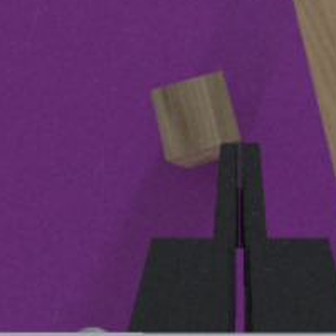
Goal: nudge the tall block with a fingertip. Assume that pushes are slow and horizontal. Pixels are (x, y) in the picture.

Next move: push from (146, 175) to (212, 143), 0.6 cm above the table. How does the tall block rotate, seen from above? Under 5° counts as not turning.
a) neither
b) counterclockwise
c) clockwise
b
